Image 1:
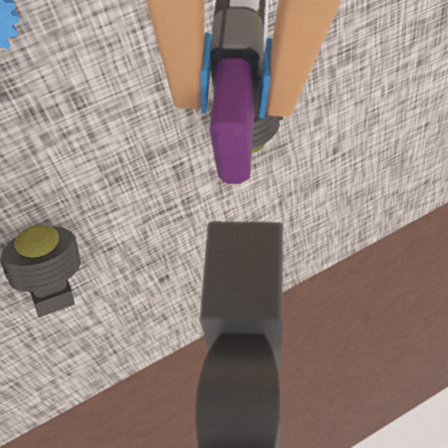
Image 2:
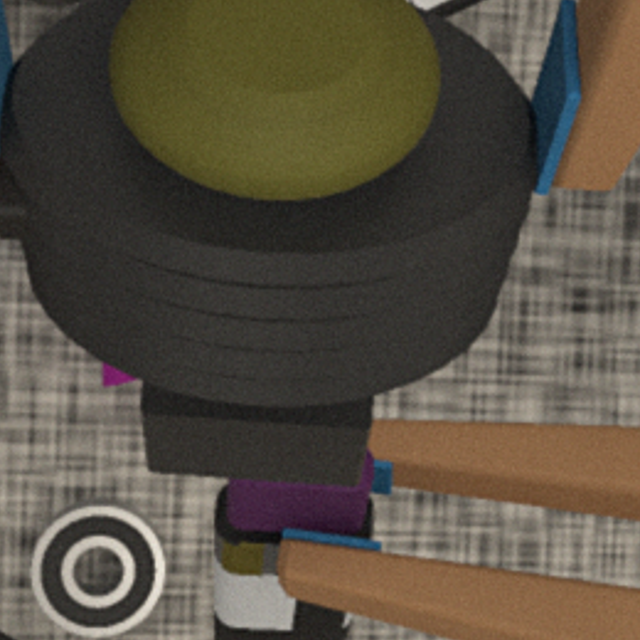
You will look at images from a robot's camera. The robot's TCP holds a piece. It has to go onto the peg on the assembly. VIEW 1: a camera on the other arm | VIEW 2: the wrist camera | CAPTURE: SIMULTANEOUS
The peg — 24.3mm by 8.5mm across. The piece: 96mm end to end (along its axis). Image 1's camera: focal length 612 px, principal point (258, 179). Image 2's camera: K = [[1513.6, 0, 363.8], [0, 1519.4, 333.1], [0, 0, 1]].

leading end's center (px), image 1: (248, 254)
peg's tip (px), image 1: (230, 161)
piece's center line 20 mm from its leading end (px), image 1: (244, 338)
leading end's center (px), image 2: (257, 431)
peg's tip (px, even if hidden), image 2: (302, 459)
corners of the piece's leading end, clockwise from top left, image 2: (157, 375), (364, 390), (359, 488), (145, 473)
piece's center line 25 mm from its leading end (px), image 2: (260, 357)
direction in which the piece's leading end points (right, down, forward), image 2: [-0.08, 0.46, 0.88]
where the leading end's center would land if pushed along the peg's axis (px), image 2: (253, 485)
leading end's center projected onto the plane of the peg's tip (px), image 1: (252, 179)
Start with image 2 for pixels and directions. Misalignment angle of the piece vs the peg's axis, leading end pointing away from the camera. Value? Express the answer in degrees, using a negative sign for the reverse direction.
1
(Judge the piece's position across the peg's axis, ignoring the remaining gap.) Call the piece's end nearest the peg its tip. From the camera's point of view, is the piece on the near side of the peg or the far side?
The near side.
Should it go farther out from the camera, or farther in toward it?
Farther out from the camera, 5.3 mm.
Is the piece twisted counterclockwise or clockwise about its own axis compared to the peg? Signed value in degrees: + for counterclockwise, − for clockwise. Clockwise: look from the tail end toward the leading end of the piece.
-1
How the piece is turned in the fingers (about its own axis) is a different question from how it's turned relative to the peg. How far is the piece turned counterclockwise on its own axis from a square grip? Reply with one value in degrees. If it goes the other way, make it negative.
-1
